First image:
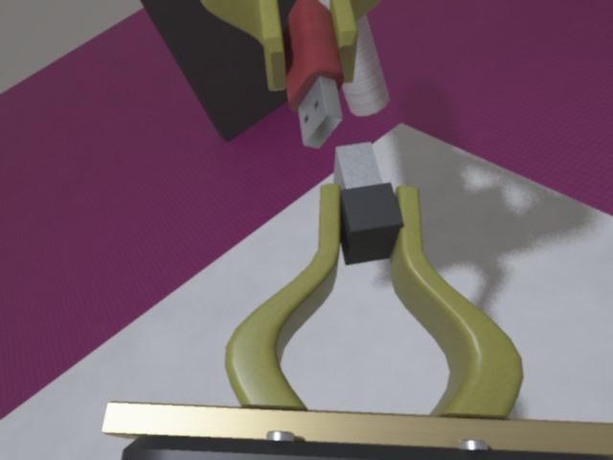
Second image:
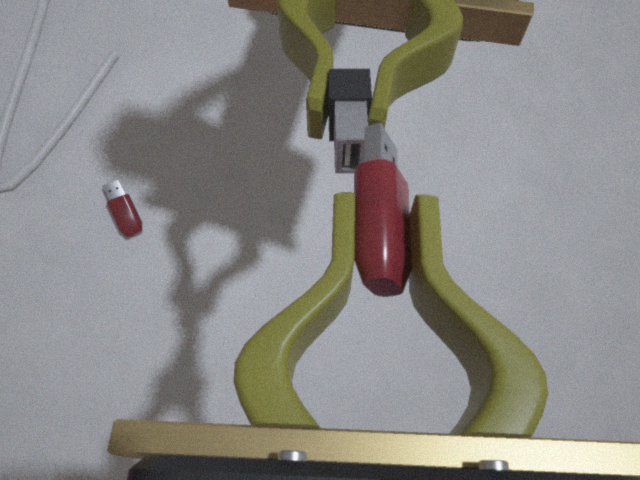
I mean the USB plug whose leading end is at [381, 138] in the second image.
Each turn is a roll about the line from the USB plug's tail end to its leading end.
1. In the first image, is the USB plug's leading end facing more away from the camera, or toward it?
Toward
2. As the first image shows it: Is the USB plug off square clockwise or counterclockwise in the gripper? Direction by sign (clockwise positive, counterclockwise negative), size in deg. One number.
27
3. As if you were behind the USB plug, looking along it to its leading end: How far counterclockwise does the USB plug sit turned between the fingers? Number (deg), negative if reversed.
27
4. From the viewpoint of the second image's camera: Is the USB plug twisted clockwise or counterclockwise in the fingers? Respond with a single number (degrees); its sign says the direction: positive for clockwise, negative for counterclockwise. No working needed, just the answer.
-27
